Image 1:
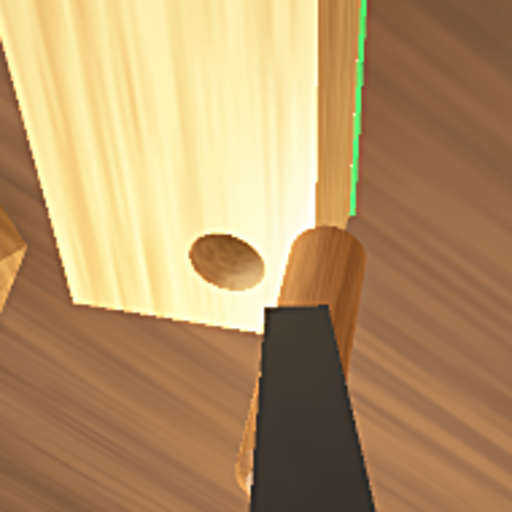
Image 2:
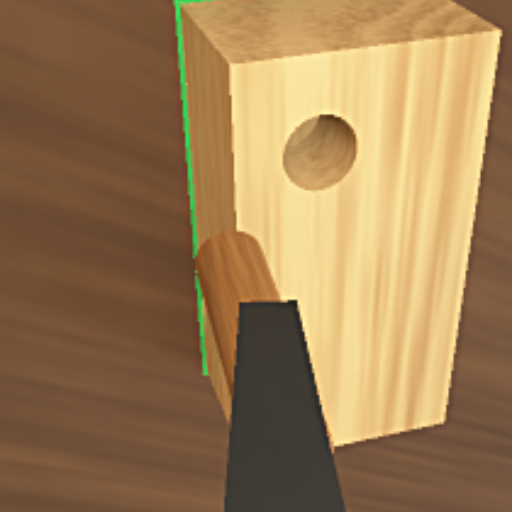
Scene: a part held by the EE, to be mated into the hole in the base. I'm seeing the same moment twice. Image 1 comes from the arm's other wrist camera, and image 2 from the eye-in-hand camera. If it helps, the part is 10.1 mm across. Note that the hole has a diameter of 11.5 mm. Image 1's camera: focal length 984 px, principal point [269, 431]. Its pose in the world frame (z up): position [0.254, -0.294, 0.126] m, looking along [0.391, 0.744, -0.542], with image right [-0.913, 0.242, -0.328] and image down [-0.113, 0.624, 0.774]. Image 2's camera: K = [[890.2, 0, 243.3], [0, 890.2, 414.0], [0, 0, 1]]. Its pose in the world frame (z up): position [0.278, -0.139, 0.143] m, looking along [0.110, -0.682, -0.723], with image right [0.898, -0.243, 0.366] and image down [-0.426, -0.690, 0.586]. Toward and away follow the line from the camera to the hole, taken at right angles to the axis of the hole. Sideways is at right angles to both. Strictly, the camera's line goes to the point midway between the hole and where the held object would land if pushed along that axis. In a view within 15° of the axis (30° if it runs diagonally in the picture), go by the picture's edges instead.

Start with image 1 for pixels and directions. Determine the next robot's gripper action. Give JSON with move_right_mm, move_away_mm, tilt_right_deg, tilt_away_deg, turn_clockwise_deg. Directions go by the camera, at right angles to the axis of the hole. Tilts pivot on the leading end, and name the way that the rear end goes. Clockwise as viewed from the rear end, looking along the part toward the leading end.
{"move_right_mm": -12.9, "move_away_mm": 14.3, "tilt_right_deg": -2, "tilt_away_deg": 8, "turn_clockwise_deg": 0}
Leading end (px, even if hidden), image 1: [329, 251]
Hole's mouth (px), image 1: [227, 263]
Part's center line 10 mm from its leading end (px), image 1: [319, 299]
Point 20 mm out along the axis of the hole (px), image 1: [188, 367]
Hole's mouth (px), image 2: [320, 153]
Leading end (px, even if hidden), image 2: [227, 254]
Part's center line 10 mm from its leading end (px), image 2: [241, 297]
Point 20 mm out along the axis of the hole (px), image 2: [372, 214]
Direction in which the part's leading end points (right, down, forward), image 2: [-0.20, -0.71, 0.67]
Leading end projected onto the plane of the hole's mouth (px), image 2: [217, 237]
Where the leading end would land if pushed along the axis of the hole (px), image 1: [337, 223]
